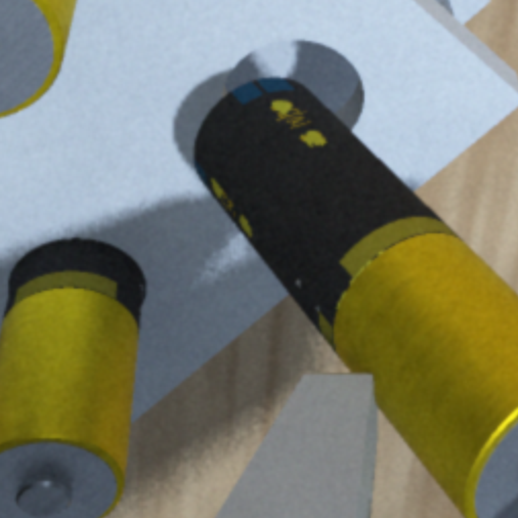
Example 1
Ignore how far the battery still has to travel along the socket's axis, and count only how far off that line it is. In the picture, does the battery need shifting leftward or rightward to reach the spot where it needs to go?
It needs shifting rightward.
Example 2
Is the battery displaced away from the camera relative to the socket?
Yes
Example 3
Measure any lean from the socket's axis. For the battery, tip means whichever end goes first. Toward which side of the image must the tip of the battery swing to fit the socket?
Right
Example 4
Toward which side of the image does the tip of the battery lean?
Left
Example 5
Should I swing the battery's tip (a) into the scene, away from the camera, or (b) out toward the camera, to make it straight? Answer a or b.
b
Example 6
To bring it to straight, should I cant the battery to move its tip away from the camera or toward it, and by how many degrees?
Tip toward the camera, 3°
